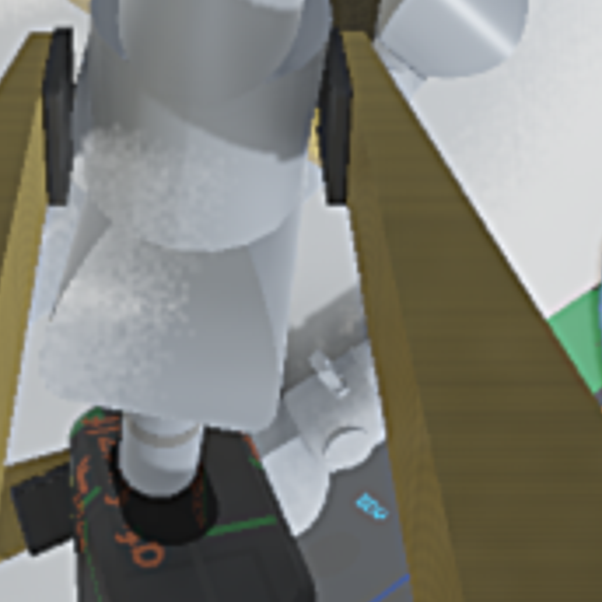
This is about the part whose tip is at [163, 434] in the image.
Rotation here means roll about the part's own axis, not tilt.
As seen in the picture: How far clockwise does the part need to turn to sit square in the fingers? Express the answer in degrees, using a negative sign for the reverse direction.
-9
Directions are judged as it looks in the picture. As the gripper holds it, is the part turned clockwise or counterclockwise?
Clockwise
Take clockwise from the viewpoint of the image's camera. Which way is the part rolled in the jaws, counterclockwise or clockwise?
Clockwise
